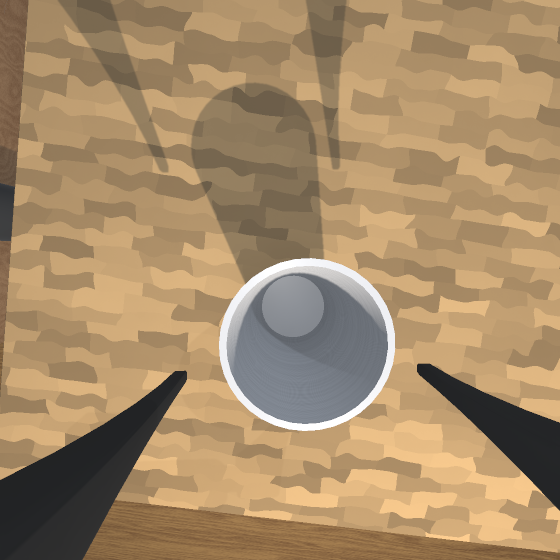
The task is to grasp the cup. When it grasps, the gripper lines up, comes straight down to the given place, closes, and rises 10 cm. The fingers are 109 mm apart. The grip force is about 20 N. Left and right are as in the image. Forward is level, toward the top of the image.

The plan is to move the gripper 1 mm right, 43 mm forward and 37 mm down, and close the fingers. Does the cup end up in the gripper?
No.

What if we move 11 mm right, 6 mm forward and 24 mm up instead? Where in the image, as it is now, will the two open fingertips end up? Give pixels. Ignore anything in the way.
(197, 384) and (473, 376)

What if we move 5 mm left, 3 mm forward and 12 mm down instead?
(183, 360) and (396, 353)

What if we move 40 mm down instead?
(206, 348) and (385, 343)

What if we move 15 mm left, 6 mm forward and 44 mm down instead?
(182, 337) and (359, 332)

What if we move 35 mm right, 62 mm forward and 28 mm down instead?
(263, 244) and (461, 239)

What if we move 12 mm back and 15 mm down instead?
(195, 385) and (402, 378)

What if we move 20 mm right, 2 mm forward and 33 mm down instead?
(237, 348) and (423, 342)

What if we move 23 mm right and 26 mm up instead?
(227, 401) and (506, 392)
